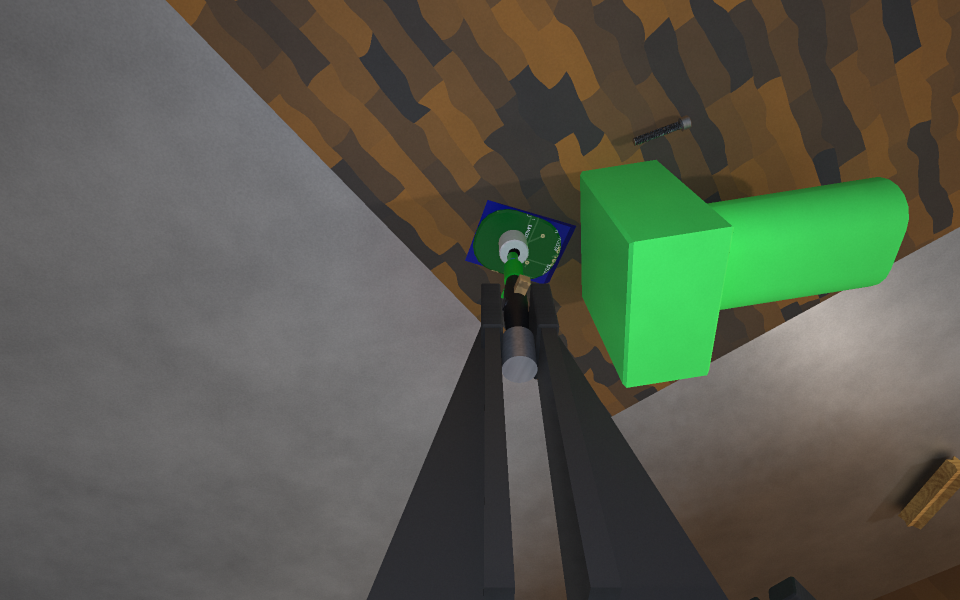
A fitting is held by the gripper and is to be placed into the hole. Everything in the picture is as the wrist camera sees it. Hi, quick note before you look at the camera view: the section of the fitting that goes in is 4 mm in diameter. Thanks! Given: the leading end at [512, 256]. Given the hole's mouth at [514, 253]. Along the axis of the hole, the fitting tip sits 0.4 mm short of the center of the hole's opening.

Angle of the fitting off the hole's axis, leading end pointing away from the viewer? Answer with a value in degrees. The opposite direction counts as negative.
-1.3
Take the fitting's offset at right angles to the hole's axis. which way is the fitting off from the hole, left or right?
left
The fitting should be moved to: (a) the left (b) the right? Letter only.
b
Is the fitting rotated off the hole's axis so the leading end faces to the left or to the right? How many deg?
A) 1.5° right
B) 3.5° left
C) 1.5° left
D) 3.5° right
A
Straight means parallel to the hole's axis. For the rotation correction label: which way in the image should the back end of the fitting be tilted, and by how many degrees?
Right, 1.5°
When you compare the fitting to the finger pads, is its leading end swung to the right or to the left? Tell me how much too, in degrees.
right, 1.3°
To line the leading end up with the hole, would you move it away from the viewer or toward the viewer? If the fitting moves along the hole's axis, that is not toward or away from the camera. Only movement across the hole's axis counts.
toward
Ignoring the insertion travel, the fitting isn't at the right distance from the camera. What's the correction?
Bring it closer to the camera.
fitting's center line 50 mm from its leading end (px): [517, 340]
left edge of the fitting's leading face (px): [507, 257]
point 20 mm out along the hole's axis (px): [517, 280]
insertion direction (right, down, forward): [0.00, -0.53, 0.85]
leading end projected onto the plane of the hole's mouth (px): [512, 255]
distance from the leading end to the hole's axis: 1 mm
